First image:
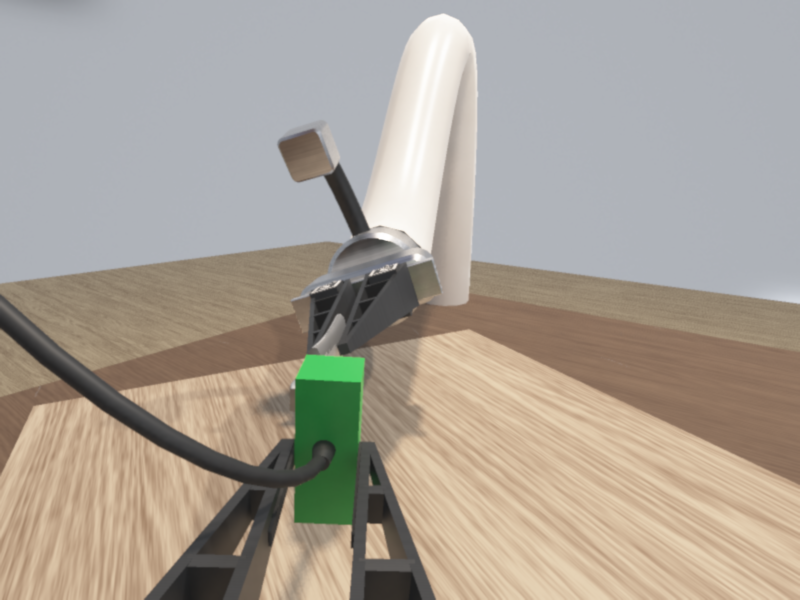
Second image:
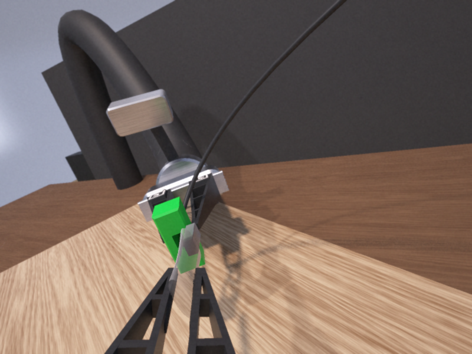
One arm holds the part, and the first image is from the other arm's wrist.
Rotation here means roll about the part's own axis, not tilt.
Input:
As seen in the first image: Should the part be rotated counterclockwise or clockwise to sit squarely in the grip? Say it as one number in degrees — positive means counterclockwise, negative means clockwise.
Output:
23
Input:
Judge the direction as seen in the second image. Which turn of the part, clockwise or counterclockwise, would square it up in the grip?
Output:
Clockwise
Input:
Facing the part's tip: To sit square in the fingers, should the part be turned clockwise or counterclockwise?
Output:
Counterclockwise
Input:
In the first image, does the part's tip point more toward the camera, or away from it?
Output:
Toward
